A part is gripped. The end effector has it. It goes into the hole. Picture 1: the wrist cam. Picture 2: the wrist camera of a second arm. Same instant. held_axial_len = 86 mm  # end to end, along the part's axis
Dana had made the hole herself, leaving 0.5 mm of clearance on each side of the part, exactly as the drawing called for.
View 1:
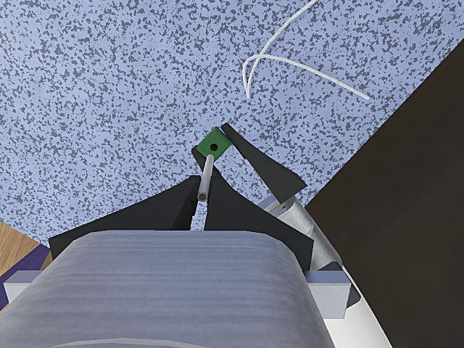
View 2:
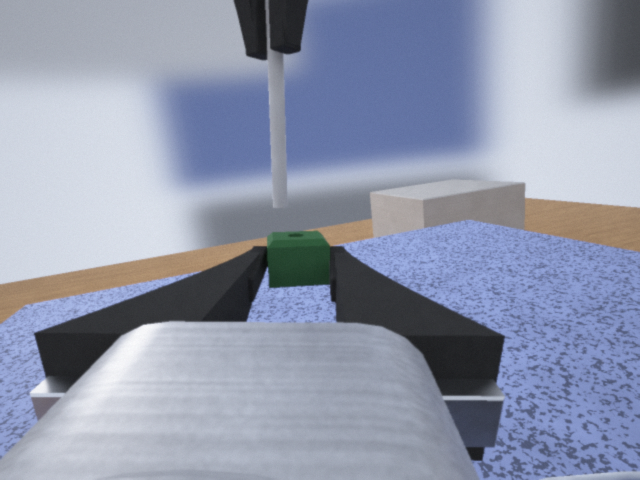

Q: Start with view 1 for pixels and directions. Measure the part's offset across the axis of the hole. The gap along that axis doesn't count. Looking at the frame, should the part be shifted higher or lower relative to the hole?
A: Higher
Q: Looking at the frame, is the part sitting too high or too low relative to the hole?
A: Too low
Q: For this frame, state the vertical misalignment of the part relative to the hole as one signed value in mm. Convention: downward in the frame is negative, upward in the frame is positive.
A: -6.4 mm
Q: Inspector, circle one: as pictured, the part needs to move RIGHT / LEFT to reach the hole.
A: Right
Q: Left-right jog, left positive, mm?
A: -2.6 mm
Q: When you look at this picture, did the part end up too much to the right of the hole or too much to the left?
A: left
